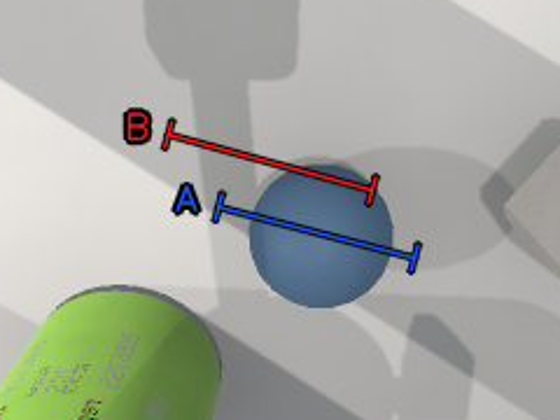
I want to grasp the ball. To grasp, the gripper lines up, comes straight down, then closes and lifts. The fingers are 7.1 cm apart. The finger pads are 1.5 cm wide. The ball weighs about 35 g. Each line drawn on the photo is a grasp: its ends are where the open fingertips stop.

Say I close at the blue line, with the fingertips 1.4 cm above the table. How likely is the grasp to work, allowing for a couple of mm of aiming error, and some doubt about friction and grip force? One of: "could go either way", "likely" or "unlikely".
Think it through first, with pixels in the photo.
Open fingertips: (218, 207) and (414, 258)
Way in: clear.
The fingers overlap it by 3.4 cm from their tips.
Width at the pads: 4.7 cm
Once gripped, the pads press on it head-on.
Weight: about 35 g
Center of mass: (321, 236), 0.3 cm horizontally from the middle of where it's gripped
The pads can hold that.
Answer: likely
